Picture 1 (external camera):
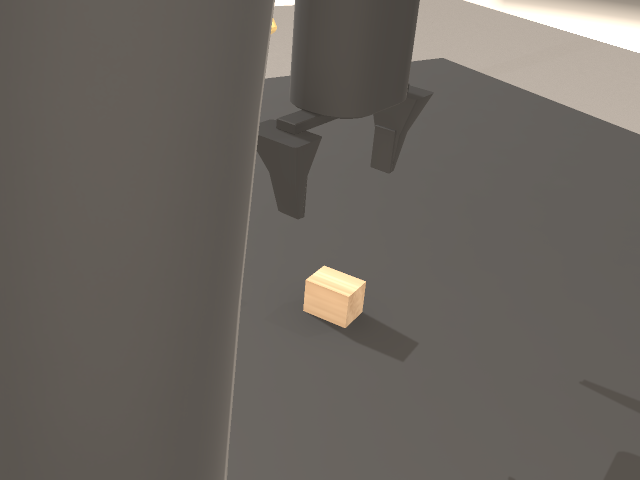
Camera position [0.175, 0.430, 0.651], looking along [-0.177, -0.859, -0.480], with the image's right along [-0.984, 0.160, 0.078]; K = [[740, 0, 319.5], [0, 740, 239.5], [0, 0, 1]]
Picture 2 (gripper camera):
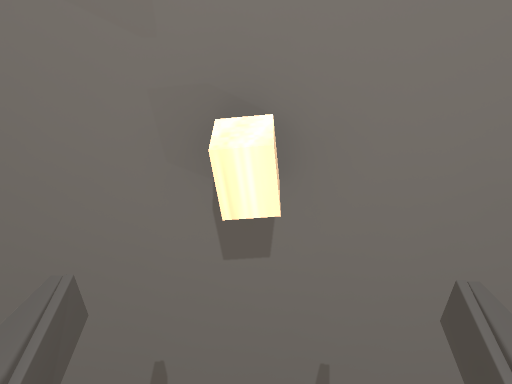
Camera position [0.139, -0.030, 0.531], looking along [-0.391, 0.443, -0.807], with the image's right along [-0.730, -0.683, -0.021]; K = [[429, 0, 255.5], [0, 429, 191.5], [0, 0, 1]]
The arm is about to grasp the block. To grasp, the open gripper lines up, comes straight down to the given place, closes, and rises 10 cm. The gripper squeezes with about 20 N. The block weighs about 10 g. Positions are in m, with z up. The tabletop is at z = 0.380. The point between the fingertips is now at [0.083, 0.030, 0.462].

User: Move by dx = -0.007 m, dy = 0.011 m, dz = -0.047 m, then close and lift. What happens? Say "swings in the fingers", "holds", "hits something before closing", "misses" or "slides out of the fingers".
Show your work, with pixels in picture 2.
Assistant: Open fingertips: [132, 212] and [385, 215]
Their height above the table: 0.035 m
Way in: clear.
Between the pads: nothing. They close 0.011 m short of it.
Answer: misses

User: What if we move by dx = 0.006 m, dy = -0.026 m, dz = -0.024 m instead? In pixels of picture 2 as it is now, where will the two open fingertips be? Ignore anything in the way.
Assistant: [145, 160] and [493, 163]

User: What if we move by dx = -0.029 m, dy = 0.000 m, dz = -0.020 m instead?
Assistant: [189, 288] and [478, 292]

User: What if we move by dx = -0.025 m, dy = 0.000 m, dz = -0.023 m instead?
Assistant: [178, 274] and [466, 278]
